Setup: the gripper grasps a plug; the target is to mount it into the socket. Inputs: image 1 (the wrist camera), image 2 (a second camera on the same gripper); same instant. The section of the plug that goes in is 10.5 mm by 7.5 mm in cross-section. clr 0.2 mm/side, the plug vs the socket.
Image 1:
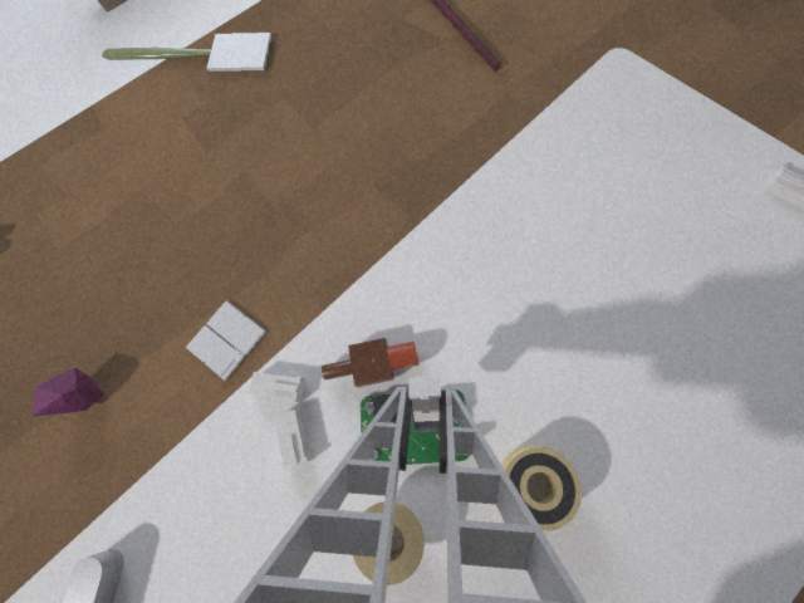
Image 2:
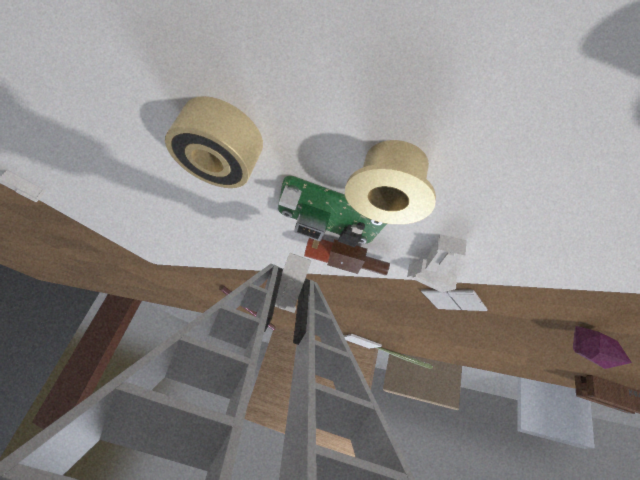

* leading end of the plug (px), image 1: (426, 412)
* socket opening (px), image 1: (427, 418)
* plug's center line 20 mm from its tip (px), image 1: (425, 391)
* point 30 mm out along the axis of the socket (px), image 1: (425, 415)
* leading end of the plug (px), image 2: (300, 256)
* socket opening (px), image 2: (308, 232)
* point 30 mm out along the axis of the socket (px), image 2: (289, 291)
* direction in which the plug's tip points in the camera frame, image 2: [0.34, -0.94, 0.09]
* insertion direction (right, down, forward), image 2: [0.27, -0.86, 0.44]
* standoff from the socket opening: 12.2 mm
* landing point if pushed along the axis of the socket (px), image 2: (307, 234)
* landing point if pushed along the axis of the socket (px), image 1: (427, 414)

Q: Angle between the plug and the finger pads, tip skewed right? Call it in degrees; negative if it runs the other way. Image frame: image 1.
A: +3.0

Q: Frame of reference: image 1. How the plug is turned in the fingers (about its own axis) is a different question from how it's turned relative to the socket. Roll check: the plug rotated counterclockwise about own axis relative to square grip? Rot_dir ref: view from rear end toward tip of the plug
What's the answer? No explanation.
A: yes

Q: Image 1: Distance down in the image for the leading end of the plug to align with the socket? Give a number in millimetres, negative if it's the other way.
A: +1.9

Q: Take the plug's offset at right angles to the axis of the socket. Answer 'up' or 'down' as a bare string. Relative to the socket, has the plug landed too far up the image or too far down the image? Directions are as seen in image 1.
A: up

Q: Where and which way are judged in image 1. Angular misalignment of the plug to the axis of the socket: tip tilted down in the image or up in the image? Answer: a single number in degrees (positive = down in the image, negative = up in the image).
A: +20.9
